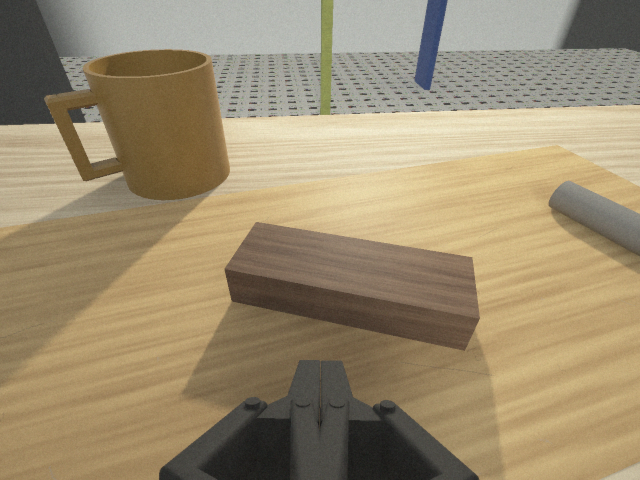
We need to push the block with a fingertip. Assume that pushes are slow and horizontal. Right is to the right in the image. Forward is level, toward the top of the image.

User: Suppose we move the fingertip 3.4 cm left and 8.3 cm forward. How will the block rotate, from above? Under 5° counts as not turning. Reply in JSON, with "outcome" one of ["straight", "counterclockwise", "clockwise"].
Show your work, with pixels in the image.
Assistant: The push goes from [320, 382] to [263, 251].
In the image, it goes mostly up.
The center of mass is at [349, 279].
The push's line passes left of the center of mass.
Pushing up, left of the center of mass, turns it clockwise.
Answer: {"outcome": "clockwise"}

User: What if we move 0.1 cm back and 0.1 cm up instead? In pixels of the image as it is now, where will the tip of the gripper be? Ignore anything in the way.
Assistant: [320, 383]

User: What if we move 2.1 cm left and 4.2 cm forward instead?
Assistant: [278, 303]

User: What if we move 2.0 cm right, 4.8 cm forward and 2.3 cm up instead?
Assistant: [362, 263]

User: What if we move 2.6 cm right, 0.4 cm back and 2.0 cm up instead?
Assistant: [391, 365]
